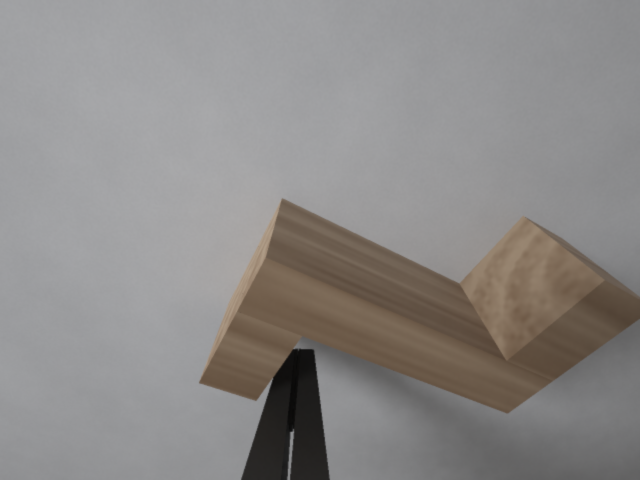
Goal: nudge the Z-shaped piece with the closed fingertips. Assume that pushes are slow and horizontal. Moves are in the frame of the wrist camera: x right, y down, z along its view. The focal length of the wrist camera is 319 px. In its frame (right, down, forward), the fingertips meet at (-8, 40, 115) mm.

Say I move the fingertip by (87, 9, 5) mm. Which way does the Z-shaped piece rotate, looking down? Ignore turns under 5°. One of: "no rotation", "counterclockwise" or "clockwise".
no rotation
